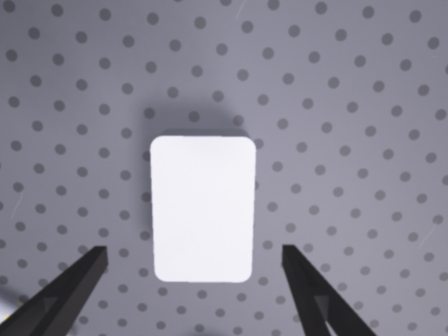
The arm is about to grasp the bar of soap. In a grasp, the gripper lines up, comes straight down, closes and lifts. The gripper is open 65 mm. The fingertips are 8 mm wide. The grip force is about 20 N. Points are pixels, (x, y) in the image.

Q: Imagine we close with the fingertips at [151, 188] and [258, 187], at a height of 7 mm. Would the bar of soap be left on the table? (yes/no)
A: no
